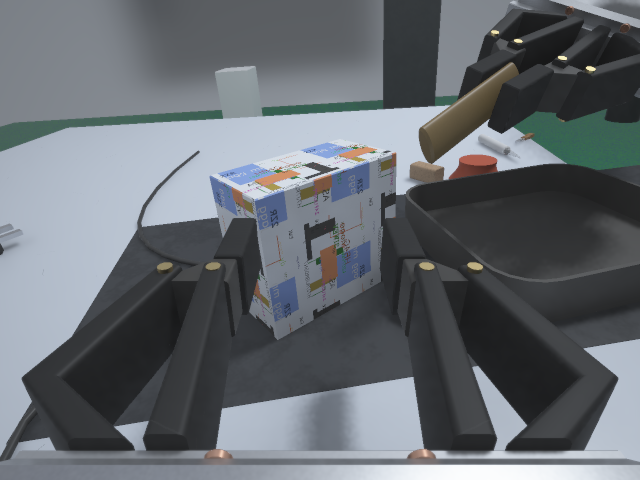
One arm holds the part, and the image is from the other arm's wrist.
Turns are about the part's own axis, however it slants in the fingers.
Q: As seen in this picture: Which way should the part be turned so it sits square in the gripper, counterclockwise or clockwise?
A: Clockwise
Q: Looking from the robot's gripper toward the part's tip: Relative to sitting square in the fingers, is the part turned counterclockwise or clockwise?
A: Clockwise
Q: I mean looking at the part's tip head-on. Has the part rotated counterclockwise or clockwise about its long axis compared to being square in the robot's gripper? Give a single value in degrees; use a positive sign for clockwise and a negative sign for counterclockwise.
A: -27.7
